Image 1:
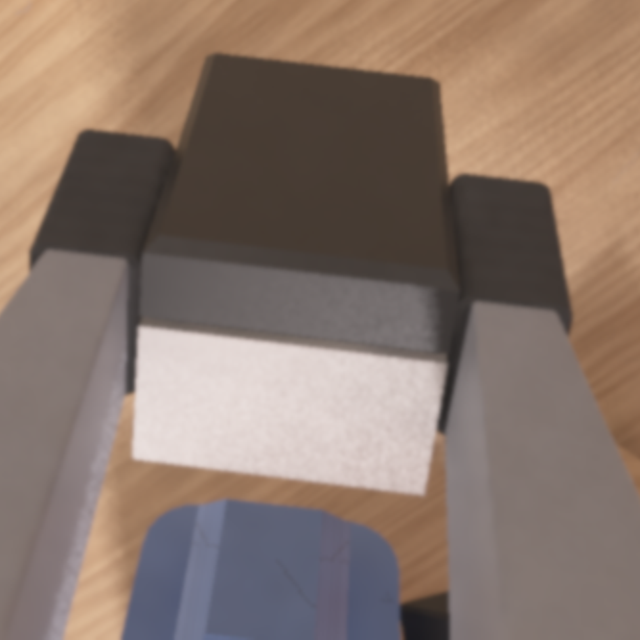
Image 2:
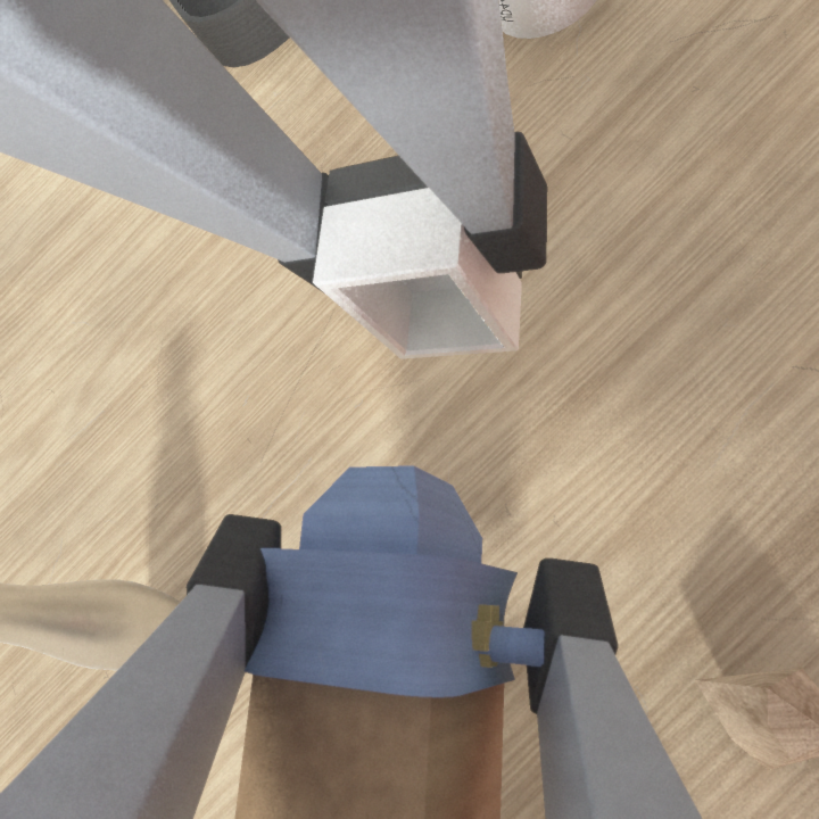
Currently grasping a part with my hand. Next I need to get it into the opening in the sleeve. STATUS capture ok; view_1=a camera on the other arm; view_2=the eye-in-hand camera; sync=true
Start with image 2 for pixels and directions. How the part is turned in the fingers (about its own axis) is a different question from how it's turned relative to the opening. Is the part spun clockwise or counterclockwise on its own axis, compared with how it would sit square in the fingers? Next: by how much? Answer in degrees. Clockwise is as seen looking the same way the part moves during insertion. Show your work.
Across its tip, its midline runs from (373, 476) to (434, 476)
Square in the fingers, that would run from (369, 474) to (437, 478)
So it's rolled about 25° counterclockwise
Answer: 25 deg counterclockwise
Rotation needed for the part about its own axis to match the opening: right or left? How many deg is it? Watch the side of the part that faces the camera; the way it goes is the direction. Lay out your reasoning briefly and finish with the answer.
Across its tip, its midline runs from (373, 476) to (434, 476)
Matched to the opening, that would run from (373, 476) to (434, 476)
So it's rolled about 0°
Answer: 0 deg
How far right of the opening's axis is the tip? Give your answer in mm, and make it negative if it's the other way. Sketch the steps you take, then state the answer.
Tip at (403, 476), opening at (423, 320)
Gap along the axis ≈ 30.0 mm
Pushed straight in, it lands at (418, 315)
Its miss has a component of 5.4 px left
Scale that way ≈ 5.42 px/mm
Offset = 5.4 / 5.42 = 1.0 mm
Answer: -1.0
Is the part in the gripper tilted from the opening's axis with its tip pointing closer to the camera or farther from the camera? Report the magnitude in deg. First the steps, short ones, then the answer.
If it were straight, the part would be seen about 79° from end-on
It's seen about 80° from end-on
Its rear end leans 80 - 79 = 1° farther from the camera, so its tip points closer to the camera
Answer: 1 deg closer
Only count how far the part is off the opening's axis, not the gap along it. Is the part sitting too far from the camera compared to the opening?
No
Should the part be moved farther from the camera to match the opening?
Yes
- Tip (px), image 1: (267, 568)
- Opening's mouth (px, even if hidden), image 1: (292, 342)
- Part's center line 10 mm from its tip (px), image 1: (262, 628)
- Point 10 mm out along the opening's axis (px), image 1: (284, 415)
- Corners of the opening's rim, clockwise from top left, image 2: (335, 290), (446, 276), (500, 347), (406, 354)
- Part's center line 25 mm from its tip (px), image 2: (392, 630)
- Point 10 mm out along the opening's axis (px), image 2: (419, 371)
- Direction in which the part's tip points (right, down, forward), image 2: [0.07, -0.96, 0.27]
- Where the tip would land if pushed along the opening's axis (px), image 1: (290, 357)
